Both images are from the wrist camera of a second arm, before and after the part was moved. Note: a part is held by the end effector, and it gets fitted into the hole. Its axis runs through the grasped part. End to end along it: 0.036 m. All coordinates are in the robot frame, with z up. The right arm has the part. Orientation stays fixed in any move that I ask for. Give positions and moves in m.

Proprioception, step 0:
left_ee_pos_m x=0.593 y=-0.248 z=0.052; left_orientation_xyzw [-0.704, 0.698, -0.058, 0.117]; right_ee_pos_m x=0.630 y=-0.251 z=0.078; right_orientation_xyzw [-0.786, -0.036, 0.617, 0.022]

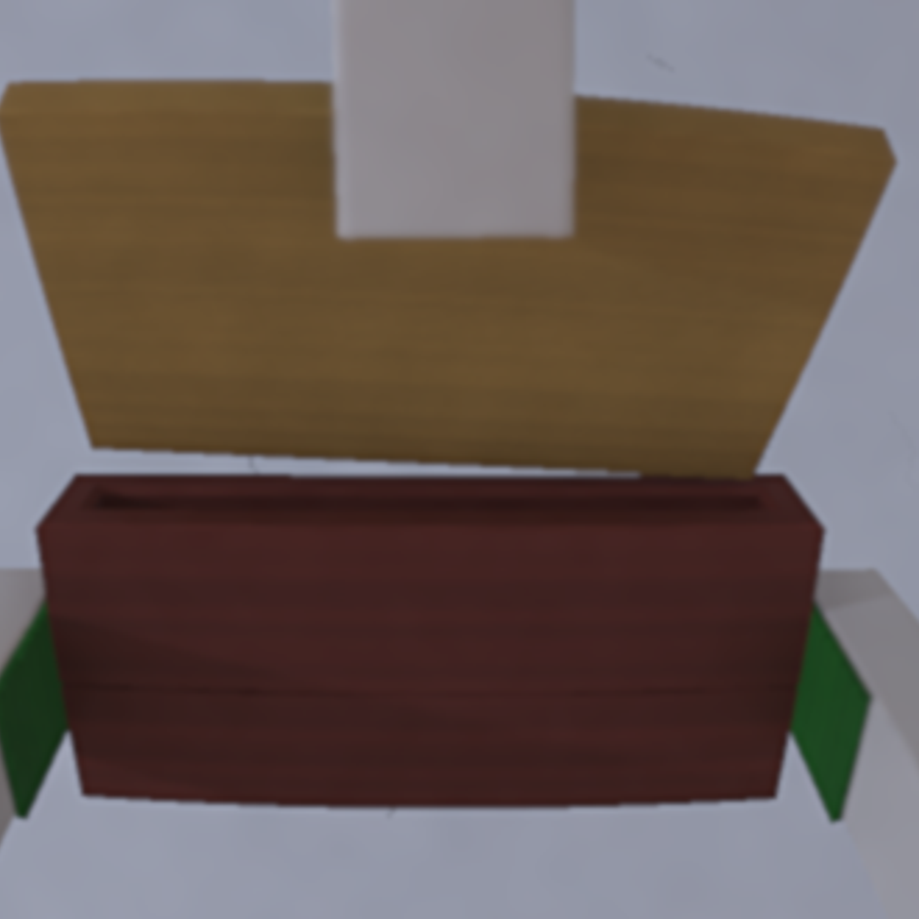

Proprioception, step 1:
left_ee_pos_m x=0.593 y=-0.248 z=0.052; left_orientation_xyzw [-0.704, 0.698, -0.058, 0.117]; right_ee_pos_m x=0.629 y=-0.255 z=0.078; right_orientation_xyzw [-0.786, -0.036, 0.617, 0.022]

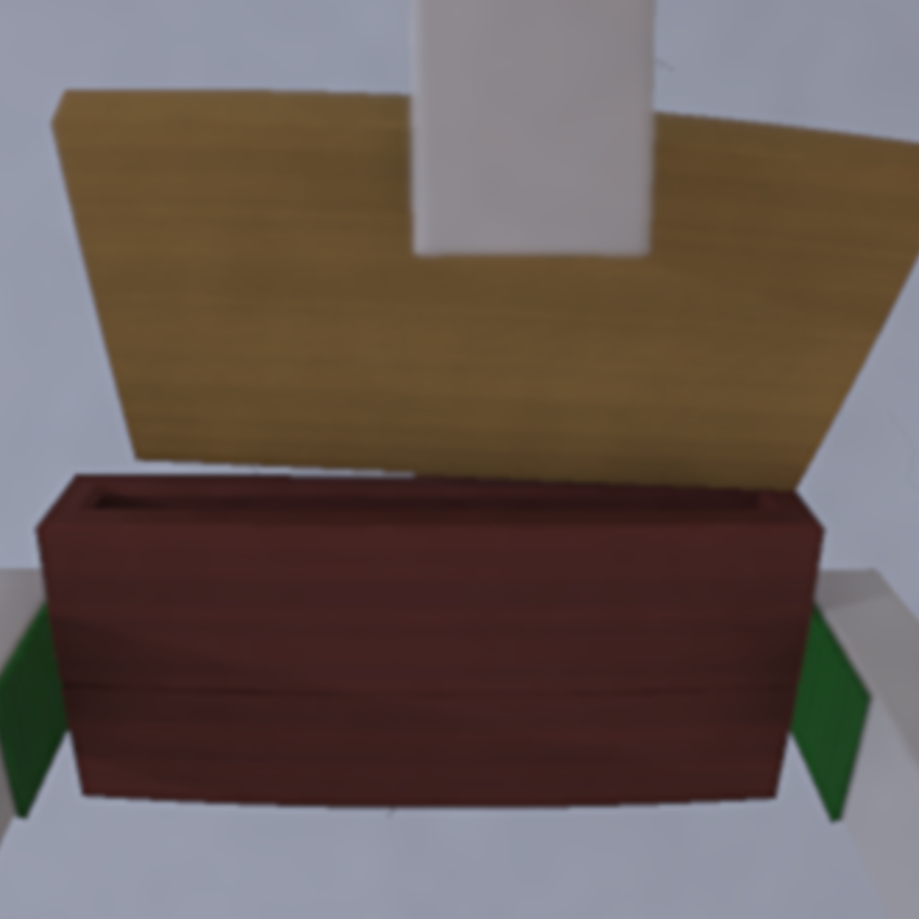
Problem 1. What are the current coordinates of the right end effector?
x=0.629 y=-0.255 z=0.078
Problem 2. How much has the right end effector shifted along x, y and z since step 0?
x=-0.001 y=-0.004 z=0.000
